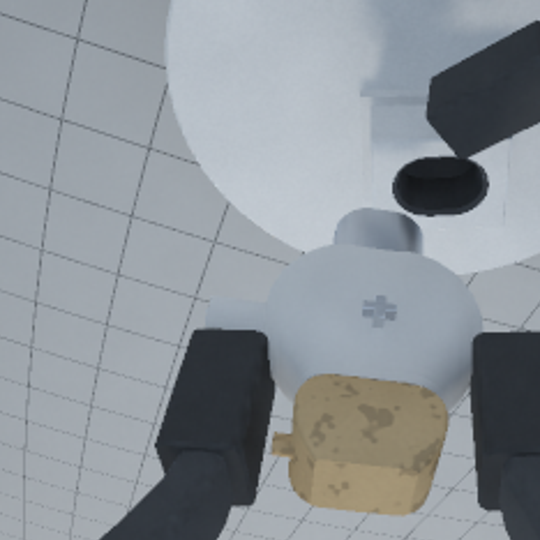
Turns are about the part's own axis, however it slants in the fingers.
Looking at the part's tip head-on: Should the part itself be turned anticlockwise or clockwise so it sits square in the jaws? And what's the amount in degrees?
Clockwise, 9°
